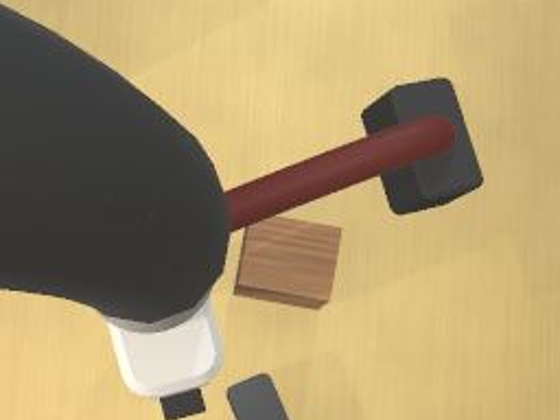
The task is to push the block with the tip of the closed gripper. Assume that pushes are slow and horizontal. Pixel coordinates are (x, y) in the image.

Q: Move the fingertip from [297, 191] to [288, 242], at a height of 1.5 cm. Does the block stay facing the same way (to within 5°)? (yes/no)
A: yes
